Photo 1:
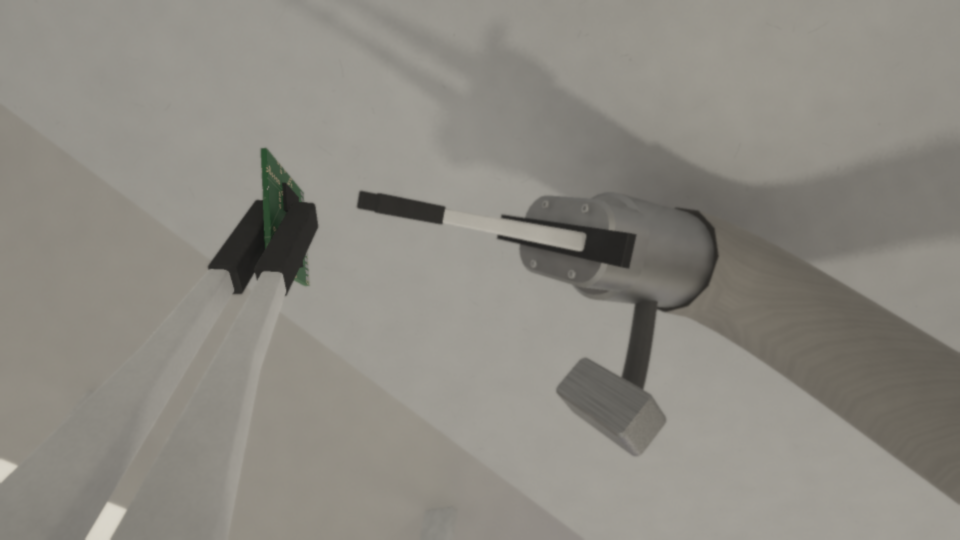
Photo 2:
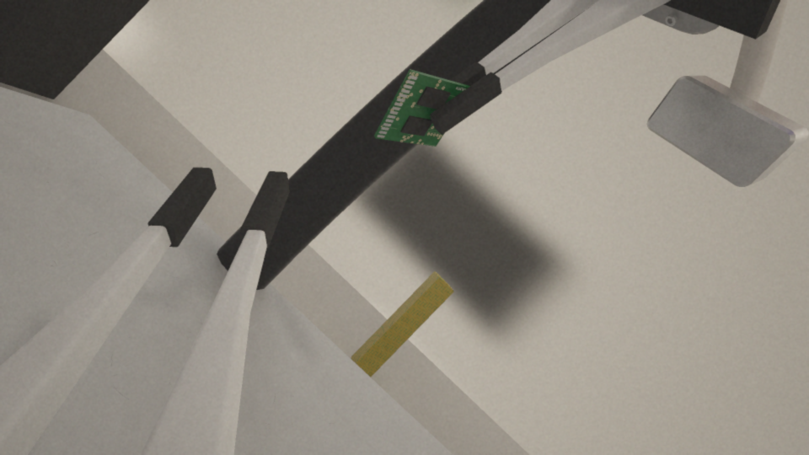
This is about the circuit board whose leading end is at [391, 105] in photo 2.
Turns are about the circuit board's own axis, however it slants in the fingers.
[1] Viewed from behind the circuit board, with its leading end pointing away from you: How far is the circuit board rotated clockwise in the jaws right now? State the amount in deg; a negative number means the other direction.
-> -9
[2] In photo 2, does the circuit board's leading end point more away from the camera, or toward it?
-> Toward
